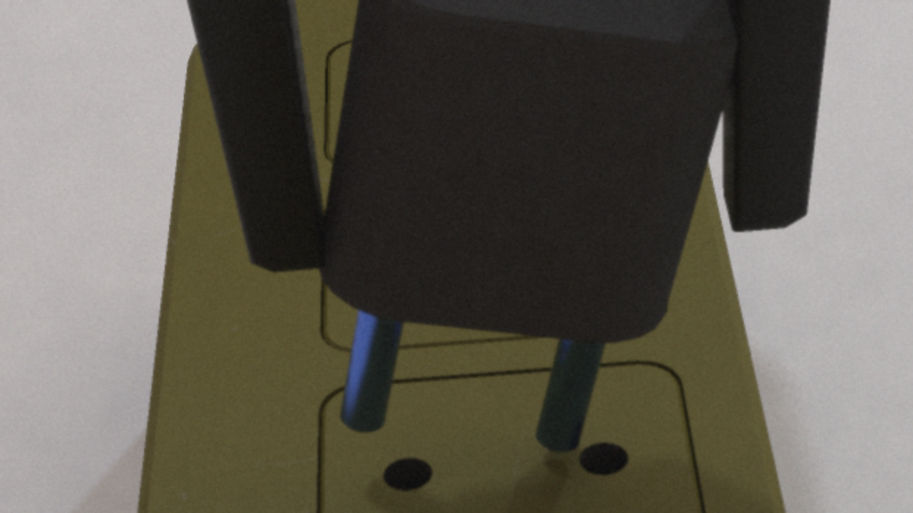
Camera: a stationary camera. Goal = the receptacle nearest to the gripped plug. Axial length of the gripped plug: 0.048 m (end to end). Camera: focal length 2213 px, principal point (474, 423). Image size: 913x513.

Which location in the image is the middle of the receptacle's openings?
(505, 466)
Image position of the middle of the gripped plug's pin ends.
(459, 431)
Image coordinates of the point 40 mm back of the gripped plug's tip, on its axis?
(539, 71)
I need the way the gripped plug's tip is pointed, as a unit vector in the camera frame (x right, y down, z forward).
[-0.17, 0.77, 0.62]
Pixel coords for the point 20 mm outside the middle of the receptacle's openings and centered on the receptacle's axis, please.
(492, 301)
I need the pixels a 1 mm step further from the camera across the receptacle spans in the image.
6.8
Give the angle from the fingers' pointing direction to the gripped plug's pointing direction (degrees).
14°
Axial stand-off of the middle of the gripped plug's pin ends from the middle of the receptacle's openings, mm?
4 mm
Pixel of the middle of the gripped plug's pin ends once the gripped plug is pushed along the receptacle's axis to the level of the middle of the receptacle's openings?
(462, 460)
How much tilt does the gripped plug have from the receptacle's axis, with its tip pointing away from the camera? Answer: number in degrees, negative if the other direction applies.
-1
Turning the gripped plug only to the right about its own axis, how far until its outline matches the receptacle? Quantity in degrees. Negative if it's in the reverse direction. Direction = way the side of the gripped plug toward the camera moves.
-1
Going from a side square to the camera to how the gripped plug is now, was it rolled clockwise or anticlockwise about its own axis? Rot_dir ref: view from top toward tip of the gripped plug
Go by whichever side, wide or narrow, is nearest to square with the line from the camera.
anticlockwise
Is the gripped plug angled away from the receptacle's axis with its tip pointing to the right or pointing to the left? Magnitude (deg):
left, 14°
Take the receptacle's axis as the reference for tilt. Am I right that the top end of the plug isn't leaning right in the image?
No
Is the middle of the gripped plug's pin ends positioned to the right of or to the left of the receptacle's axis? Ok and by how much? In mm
left, 4 mm
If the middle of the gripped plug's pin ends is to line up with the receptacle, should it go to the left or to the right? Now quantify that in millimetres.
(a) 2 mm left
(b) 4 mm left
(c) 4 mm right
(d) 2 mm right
c
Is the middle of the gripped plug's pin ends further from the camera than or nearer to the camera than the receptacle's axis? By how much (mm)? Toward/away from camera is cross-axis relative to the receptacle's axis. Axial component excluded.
further, 1 mm
